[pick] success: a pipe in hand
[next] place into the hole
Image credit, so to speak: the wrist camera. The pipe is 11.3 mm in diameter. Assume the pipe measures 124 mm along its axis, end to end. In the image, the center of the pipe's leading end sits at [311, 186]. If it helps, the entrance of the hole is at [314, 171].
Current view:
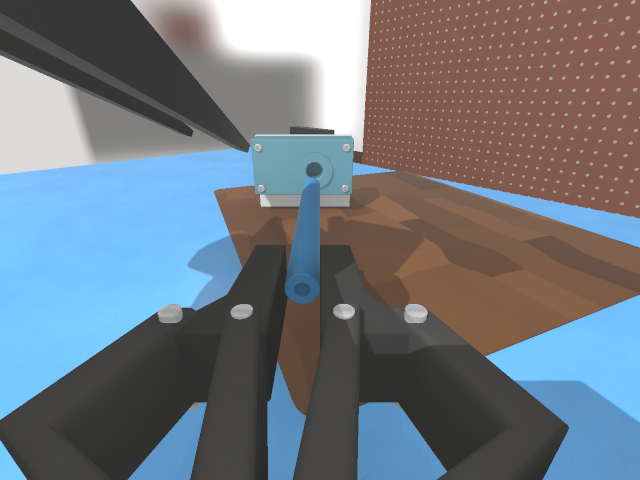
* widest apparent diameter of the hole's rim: 16 px
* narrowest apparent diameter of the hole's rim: 16 px
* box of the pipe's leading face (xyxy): [303, 177, 319, 194]
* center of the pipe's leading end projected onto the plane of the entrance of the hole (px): [312, 174]
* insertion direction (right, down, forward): [0.00, -0.42, 0.91]
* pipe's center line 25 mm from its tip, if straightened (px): [310, 196]

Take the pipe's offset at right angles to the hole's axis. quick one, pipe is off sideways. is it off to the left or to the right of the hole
to the left

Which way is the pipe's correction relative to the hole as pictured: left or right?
Right
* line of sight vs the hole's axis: 12 degrees

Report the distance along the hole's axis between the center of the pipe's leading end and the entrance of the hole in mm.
Hard to tell when looking along the axis: roughly 12 to 37 mm. A look from the side would settle it.
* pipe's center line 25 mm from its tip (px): [310, 196]

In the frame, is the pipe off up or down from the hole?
down

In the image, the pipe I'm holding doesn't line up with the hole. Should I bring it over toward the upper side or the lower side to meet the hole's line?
upper
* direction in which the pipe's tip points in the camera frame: [0.00, -0.42, 0.91]
